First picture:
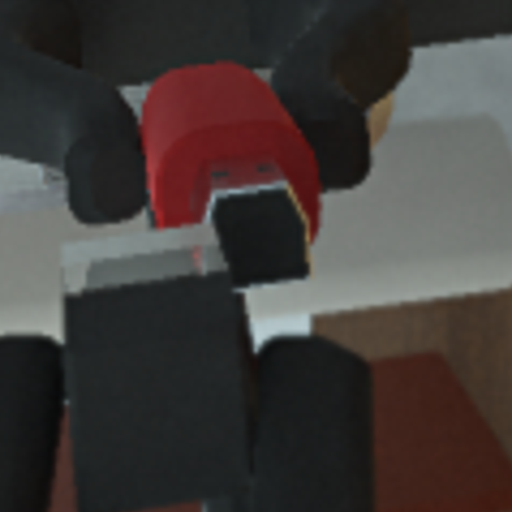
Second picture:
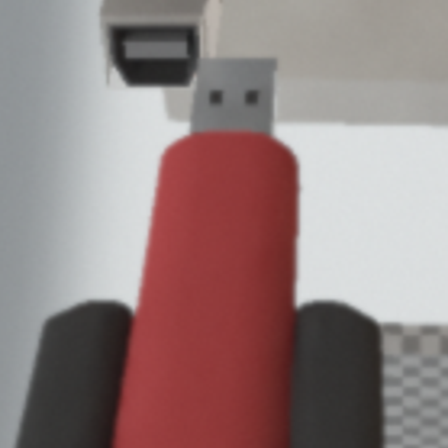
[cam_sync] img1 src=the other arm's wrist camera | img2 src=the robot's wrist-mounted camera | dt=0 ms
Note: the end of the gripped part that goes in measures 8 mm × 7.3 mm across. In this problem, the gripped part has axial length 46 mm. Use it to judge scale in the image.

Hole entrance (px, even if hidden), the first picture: (144, 303)
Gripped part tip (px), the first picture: (255, 238)
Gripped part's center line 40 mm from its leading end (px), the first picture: (210, 133)
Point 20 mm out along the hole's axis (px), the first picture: (133, 234)
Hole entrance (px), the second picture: (155, 55)
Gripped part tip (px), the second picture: (239, 83)
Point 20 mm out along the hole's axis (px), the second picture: (126, 213)
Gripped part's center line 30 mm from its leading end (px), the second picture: (214, 343)
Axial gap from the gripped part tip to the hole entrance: 0.6 mm
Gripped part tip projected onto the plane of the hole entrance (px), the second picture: (239, 79)
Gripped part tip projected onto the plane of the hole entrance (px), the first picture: (256, 240)
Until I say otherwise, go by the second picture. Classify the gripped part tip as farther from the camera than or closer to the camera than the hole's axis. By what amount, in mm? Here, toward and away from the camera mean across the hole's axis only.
Farther, 1.9 mm
